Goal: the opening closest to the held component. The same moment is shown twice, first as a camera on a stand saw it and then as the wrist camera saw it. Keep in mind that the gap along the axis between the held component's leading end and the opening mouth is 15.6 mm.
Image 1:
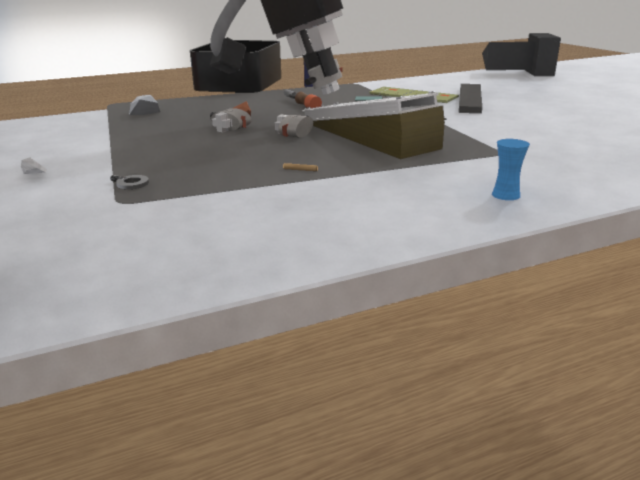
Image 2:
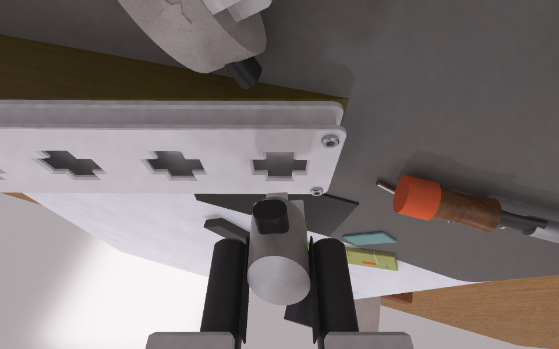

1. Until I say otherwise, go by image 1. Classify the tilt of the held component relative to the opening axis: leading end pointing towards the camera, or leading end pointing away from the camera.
Away

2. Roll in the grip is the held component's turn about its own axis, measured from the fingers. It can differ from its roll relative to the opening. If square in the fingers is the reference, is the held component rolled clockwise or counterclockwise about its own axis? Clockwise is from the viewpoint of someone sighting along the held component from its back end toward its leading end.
Counterclockwise

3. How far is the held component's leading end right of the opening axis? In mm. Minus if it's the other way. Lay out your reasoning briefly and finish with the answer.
Leading end at (331, 91), opening at (330, 105)
Gap along the axis ≈ 15.6 mm
Pushed straight in, it lands at (333, 105)
Its miss has a component of 3.2 px right
Scale that way ≈ 0.87 px/mm
Offset = 3.2 / 0.87 = 3.7 mm
=> 3.7

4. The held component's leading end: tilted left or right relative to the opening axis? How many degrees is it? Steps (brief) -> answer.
Leading end at (331, 91)
10 mm back along its center line: (328, 83)
If it were straight, that would be at (330, 82)
The difference has a component of 1.7 px left
At about 0.88 px/mm, that's 1.7 / 0.88 = 1.9 mm
Its back end leans asin(1.9 / 10) = 11° that way, so its leading end points right
=> Right, 11 deg

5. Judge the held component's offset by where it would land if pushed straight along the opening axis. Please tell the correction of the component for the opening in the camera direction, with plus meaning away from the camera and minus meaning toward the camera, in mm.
-2.4 mm

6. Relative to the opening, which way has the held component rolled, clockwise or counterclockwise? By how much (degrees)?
Counterclockwise, 6 deg

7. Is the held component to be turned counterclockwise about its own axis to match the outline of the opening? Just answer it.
No
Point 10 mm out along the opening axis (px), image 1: (328, 97)
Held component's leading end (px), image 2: (279, 206)
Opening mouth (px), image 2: (279, 167)
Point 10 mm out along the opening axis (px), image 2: (279, 189)
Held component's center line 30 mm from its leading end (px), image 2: (279, 280)
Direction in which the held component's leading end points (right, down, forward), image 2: [0.00, -0.74, 0.67]
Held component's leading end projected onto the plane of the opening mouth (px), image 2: (279, 173)
